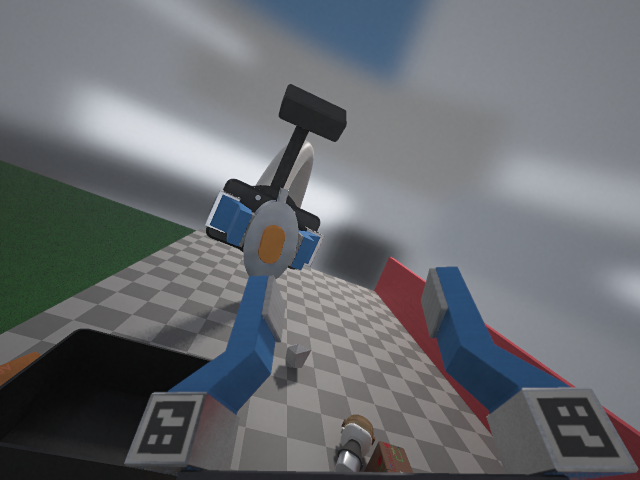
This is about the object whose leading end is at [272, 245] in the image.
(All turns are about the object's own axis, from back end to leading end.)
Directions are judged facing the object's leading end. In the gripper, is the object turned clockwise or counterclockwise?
counterclockwise
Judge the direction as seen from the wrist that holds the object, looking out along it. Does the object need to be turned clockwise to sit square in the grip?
no
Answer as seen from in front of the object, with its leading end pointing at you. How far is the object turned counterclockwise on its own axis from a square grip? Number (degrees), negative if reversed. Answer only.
8
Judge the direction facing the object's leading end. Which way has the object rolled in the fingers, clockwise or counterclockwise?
counterclockwise
